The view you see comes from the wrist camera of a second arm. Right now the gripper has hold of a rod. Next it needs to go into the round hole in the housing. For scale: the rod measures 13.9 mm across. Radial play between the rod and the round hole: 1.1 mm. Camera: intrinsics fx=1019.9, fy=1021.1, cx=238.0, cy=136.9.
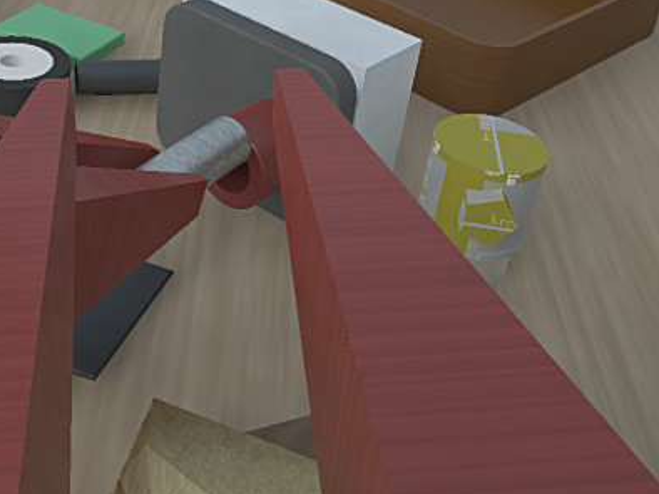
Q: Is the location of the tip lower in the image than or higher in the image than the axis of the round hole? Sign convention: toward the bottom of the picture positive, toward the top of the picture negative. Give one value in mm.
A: -6.3
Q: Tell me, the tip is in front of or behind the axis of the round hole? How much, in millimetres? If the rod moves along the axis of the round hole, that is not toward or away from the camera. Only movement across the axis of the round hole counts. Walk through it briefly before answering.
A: Tip at [230, 139], round hole at [227, 166]
Gap along the axis ≈ 1.9 mm
Pushed straight in, it lands at [235, 137]
Its miss has a component of 20.1 px toward the viewer
Scale that way ≈ 2.45 px/mm
Offset = 20.1 / 2.45 = 8.2 mm
So: 8.2 mm in front
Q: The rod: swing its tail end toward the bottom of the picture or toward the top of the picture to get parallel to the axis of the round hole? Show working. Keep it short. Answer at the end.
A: Tip at [230, 139]
10 mm back along its center line: [206, 155]
If it were straight, that would be at [205, 152]
The difference has a component of 3.1 px toward the bottom of the picture
At about 3.79 px/mm, that's 3.1 / 3.79 = 0.8 mm
Its tail end leans asin(0.8 / 10) = 5° that way, so its tip points toward the top of the picture
So: up
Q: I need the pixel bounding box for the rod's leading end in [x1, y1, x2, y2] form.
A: [211, 116, 250, 162]
